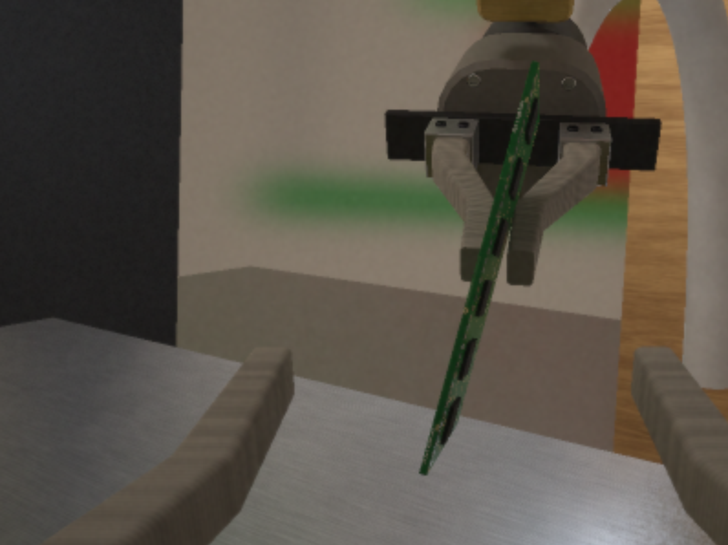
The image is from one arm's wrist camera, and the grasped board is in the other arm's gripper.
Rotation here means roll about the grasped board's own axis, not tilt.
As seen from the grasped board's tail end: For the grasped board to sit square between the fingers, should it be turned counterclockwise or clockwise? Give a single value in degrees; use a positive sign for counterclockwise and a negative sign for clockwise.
-12
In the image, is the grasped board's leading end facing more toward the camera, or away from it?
Toward
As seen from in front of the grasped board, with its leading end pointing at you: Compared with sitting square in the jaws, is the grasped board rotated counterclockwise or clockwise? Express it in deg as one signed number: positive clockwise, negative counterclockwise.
12
